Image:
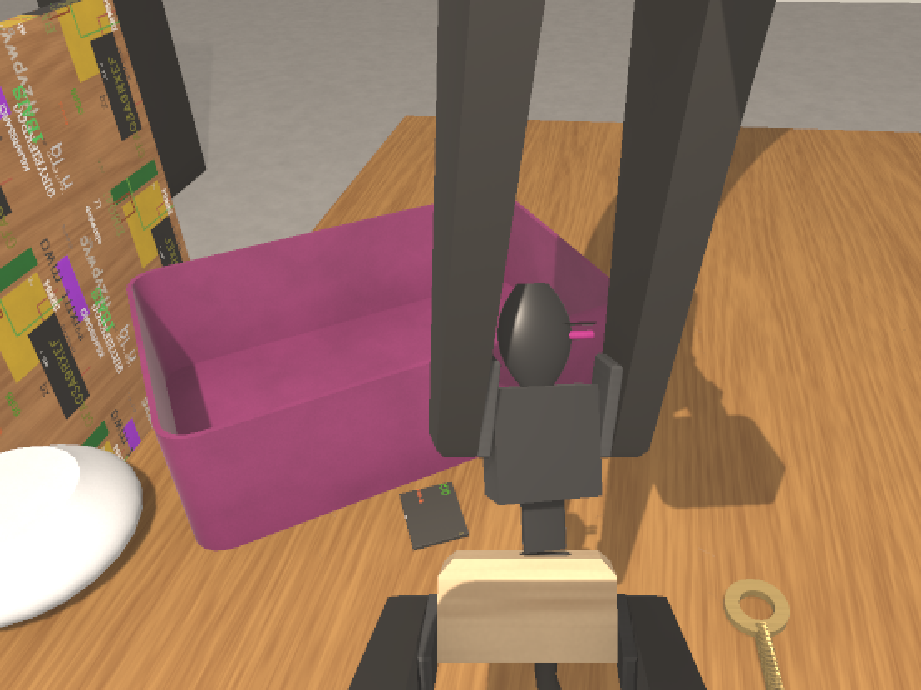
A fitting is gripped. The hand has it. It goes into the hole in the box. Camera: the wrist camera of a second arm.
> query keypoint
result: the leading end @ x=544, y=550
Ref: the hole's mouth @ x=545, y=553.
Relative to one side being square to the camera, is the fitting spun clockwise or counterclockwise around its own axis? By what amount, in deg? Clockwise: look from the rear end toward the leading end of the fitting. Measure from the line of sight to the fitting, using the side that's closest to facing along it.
counterclockwise, 15°

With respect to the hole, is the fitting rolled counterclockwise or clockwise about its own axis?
counterclockwise

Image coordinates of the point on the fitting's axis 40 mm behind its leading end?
x=533, y=312

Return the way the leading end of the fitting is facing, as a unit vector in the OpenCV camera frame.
[0.05, 1.00, -0.06]

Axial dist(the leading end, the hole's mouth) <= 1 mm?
yes

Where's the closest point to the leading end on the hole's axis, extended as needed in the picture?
x=545, y=548

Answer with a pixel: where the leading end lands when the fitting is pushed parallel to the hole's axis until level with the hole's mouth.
x=544, y=555

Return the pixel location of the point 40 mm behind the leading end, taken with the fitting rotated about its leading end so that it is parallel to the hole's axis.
x=544, y=311
